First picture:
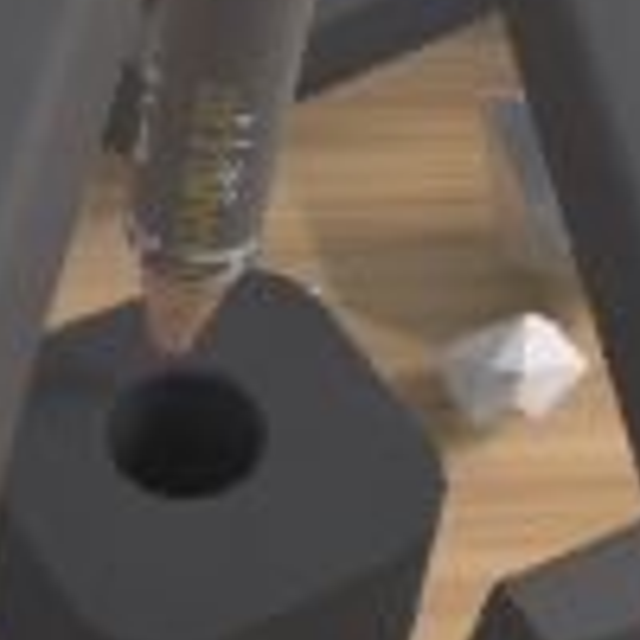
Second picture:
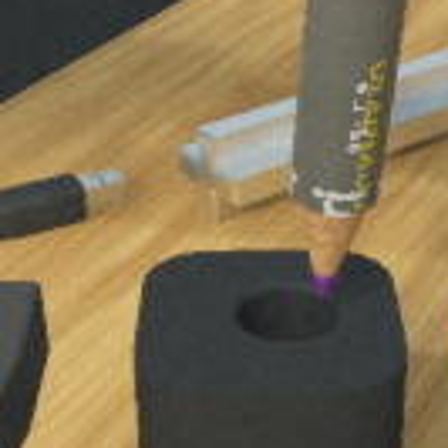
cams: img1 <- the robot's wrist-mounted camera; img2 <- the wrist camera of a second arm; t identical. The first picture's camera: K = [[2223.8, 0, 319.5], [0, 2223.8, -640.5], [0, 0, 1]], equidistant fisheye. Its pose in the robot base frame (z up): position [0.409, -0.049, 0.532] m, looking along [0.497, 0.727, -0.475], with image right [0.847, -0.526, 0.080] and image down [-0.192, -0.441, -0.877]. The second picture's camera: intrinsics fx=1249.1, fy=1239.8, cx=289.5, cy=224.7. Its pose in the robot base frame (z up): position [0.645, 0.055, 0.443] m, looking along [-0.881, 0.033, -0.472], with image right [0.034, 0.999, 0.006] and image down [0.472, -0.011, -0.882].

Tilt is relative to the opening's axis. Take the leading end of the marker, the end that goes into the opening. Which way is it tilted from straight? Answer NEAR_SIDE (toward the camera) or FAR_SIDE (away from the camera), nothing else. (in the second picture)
FAR_SIDE
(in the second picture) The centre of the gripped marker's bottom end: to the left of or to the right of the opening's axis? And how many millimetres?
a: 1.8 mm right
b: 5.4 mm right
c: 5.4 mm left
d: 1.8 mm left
b
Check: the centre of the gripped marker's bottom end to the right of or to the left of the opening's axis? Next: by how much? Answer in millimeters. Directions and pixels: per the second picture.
right, 5.4 mm
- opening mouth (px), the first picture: [182, 430]
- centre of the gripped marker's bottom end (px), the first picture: [165, 370]
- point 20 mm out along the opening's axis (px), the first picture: [190, 316]
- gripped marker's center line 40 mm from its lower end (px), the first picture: [222, 78]
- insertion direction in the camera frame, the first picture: [-0.08, 0.88, 0.47]
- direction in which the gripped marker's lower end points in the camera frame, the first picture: [-0.17, 0.92, 0.35]
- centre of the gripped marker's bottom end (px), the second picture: [322, 292]
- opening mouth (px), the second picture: [287, 310]
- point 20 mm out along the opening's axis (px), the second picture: [288, 197]
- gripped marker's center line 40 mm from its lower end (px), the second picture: [348, 68]
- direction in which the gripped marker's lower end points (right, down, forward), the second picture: [-0.07, 0.80, 0.59]
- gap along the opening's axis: 3.7 mm
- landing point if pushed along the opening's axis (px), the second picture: [321, 313]
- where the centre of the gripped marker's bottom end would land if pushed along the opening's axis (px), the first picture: [163, 390]
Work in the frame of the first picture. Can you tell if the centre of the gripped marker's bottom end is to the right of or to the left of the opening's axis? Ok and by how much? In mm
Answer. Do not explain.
left, 2.1 mm
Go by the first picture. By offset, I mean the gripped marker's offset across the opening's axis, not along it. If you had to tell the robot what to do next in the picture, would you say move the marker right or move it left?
I'd say move it right.
